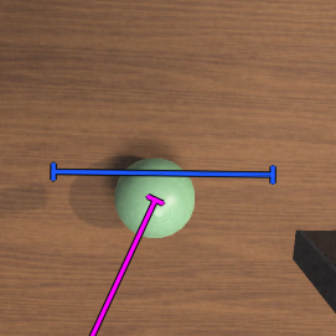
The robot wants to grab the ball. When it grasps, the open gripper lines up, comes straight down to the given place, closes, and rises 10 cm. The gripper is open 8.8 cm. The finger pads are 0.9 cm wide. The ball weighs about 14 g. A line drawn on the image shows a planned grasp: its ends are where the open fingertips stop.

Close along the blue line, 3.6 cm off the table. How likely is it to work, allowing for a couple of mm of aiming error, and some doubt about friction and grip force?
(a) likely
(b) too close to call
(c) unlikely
c
